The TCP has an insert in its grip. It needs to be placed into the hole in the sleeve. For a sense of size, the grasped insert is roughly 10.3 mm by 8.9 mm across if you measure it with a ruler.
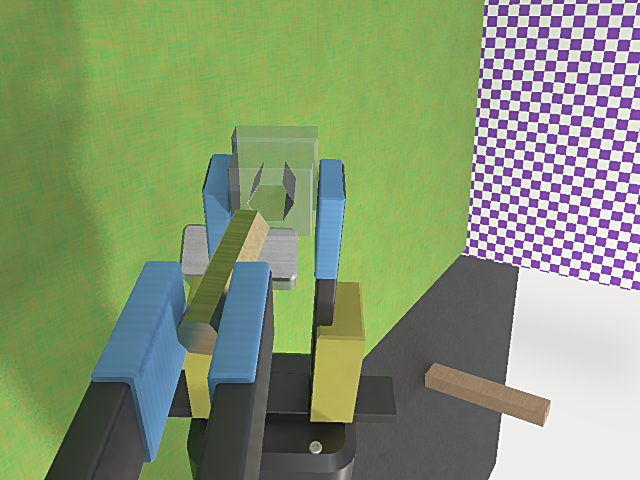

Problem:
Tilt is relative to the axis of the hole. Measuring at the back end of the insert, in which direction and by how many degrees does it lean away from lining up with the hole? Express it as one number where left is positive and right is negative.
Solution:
+7°
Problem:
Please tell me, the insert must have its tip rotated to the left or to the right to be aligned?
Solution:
To the left.
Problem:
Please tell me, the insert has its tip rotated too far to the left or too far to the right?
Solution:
Too far to the right.
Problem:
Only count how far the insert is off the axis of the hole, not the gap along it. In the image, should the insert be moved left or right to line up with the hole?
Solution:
Right
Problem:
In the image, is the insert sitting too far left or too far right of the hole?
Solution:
Left
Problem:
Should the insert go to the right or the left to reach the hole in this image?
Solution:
The right
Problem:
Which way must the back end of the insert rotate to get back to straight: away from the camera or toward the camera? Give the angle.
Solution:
Toward the camera, 11°
